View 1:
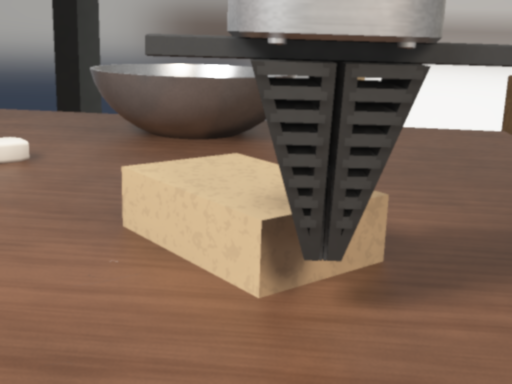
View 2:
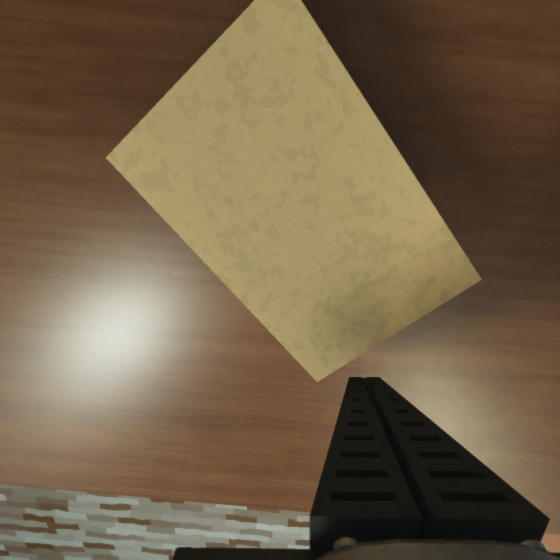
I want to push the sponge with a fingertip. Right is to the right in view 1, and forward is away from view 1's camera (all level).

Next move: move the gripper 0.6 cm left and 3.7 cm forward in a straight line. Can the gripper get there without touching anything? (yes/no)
no
